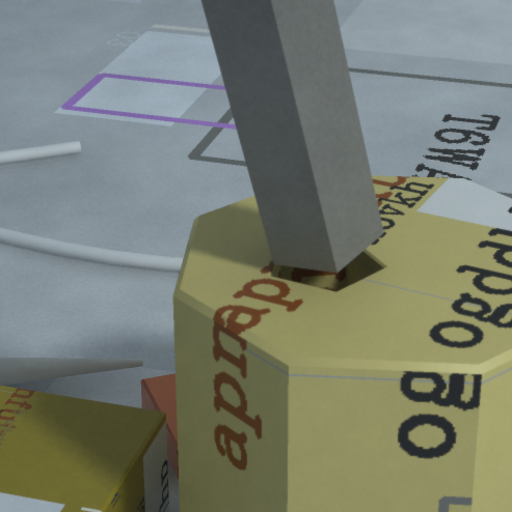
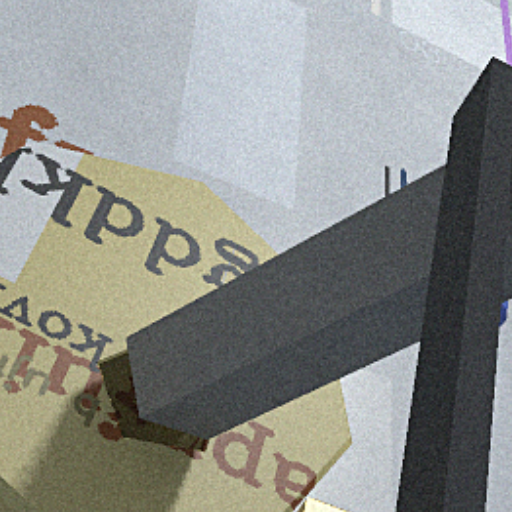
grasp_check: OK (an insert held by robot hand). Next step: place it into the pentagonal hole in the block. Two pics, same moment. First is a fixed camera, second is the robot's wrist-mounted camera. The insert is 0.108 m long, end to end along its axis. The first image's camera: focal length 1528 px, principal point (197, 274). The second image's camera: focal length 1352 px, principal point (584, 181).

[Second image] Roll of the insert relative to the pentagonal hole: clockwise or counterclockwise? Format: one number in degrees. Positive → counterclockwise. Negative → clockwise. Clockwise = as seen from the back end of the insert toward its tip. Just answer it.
0

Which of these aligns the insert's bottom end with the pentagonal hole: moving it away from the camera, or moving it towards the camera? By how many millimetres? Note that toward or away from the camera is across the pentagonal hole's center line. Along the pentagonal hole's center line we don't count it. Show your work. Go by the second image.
The second image: tip at (178, 377), pentagonal hole at (163, 394)
The first image: tip at (324, 238), pentagonal hole at (324, 262)
Let g be the gap along the axis, d the offset away from the second image's camera, and s the offset to the right in the second image
s ≈ 0.1 mm
In the second image it looks 3.2 mm out along the axis: 0.67 g + 0.74 d = 3.2
In the first image it looks 4.1 mm out along the axis: 0.89 g - 0.3 d - 0.35 s = 4.1
Solving: g = 4.7 mm, d = 0.1 mm
Answer: towards, 0.1 mm

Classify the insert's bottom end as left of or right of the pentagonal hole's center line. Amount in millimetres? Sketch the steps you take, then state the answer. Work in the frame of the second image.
Tip at (178, 377), pentagonal hole at (163, 394)
Gap along the axis ≈ 4.7 mm
Pushed straight in, it lands at (164, 394)
Its miss has a component of 0.5 px right
Scale that way ≈ 6.75 px/mm
Offset = 0.5 / 6.75 = 0.1 mm
Answer: right, 0.1 mm

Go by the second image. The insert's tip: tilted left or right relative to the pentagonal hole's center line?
left

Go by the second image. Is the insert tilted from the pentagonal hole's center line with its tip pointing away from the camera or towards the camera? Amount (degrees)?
away, 2°

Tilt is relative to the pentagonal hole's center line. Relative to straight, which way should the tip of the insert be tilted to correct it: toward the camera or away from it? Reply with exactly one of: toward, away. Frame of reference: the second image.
toward
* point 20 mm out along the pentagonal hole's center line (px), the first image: (326, 156)
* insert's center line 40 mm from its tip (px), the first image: (275, 38)
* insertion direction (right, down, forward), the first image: [0.02, 0.88, 0.47]
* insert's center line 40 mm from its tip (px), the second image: (371, 279)
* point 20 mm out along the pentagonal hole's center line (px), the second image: (227, 318)
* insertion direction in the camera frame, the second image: [-0.61, 0.61, 0.50]
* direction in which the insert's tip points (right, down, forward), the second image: [-0.79, 0.39, 0.47]
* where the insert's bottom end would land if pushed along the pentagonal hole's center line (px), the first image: (324, 262)
